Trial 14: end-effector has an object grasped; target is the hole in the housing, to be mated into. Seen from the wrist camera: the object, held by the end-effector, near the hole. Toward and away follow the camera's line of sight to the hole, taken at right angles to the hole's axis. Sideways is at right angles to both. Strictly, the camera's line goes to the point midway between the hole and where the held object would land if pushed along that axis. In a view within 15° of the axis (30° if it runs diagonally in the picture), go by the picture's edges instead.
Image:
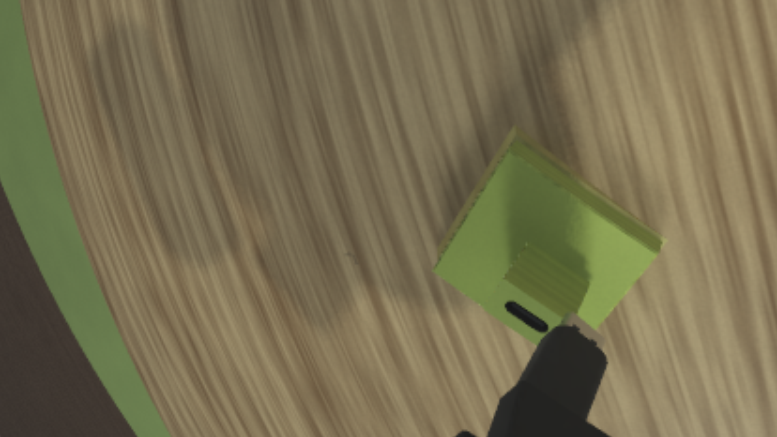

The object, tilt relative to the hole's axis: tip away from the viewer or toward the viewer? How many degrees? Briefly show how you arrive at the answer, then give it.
Tip at (585, 328)
10 mm back along its center line: (569, 362)
If it were straight, that would be at (570, 363)
The difference has a component of 0.3 px toward the viewer
At about 4.8 px/mm, that's 0.3 / 4.8 = 0.1 mm
Its tail end leans asin(0.1 / 10) = 1° that way, so its tip points away from the viewer
So: 1° away
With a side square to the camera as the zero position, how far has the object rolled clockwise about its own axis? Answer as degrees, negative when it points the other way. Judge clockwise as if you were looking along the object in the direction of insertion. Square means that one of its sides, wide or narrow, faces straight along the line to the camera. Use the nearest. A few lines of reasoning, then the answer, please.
Across its tip, its midline runs from (566, 312) to (603, 343)
Square to the camera, that would run from (562, 318) to (607, 338)
So it's rolled about 19° clockwise
So: 19
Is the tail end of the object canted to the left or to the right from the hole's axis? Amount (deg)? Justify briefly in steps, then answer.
Tip at (585, 328)
10 mm back along its center line: (569, 362)
If it were straight, that would be at (570, 363)
The difference has a component of 1.6 px to the left
At about 6.54 px/mm, that's 1.6 / 6.54 = 0.2 mm
Its tail end leans asin(0.2 / 10) = 1° that way, so its tip points to the right
So: 1° left
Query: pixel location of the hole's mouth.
(526, 317)
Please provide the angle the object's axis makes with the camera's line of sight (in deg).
37
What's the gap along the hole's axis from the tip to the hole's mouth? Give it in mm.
1.6 mm
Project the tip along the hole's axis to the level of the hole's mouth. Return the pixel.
(587, 323)
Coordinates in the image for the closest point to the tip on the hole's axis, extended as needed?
(523, 322)
